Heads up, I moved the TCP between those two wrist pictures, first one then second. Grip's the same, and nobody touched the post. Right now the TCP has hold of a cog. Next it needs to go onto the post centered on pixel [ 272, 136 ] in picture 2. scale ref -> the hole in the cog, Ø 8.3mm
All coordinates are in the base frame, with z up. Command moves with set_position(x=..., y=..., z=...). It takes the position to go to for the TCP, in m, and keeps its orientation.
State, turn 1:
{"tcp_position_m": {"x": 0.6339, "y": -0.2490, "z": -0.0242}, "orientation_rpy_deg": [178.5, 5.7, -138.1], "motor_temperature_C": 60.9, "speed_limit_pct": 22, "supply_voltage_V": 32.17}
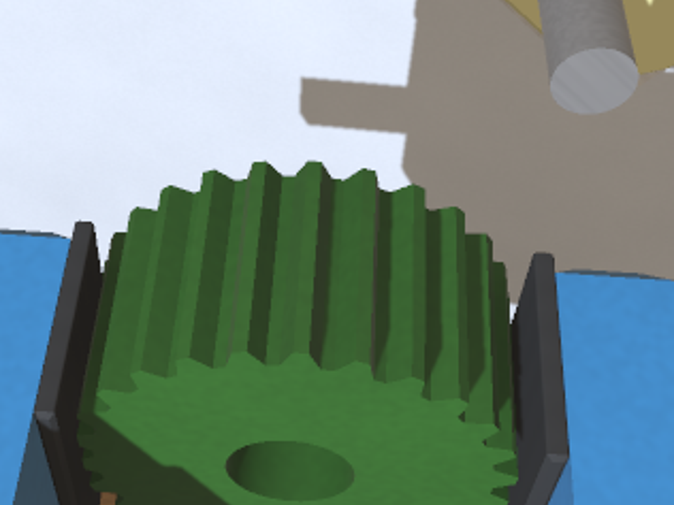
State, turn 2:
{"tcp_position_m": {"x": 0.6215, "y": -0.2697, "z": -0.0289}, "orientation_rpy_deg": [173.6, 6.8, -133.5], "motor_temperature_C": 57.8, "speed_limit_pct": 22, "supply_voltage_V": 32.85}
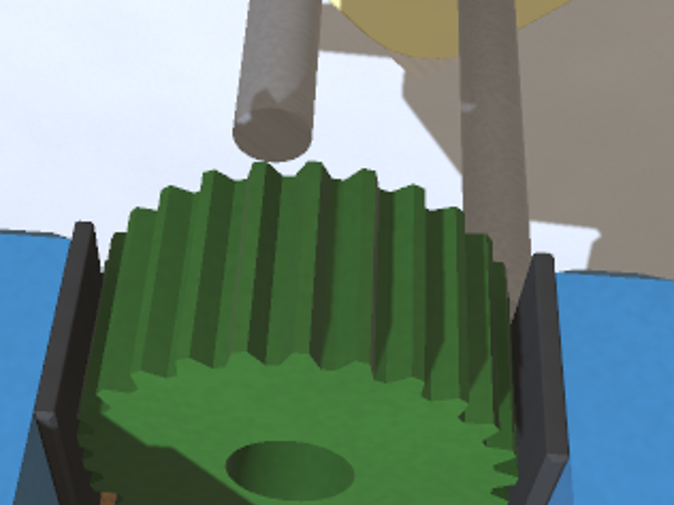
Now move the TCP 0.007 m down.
set_position(x=0.6215, y=-0.2697, z=-0.0359)
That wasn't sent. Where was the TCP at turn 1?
{"x": 0.6339, "y": -0.2490, "z": -0.0242}
